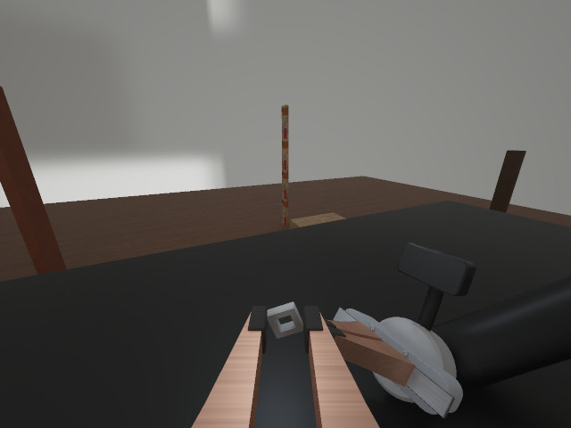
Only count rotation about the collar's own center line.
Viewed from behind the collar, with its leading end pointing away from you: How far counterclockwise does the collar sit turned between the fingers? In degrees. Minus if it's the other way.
+21.1
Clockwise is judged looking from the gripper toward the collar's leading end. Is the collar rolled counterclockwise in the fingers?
yes
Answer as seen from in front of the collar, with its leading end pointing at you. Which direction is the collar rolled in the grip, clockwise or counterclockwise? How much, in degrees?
clockwise, 21.1°
